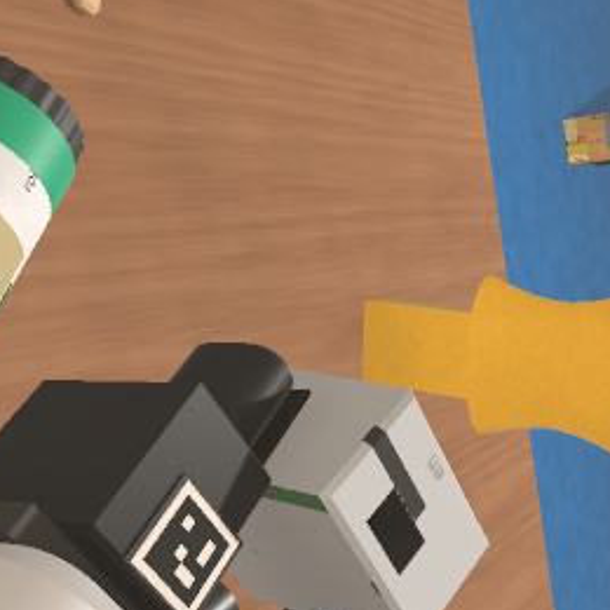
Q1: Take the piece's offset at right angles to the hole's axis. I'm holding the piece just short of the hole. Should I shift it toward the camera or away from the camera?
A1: I should shift it away from the camera.
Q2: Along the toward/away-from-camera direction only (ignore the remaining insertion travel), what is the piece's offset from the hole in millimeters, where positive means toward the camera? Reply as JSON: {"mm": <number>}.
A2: {"mm": 20.7}
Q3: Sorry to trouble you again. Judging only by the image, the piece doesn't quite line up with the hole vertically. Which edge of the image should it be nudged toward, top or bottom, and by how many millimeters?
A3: Bottom, 31.0 mm
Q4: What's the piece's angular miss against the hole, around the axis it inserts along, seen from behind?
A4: 37 degrees clockwise
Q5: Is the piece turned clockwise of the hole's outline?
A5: Yes.
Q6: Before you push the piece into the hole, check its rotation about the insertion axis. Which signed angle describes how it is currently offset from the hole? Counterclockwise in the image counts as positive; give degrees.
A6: -37°
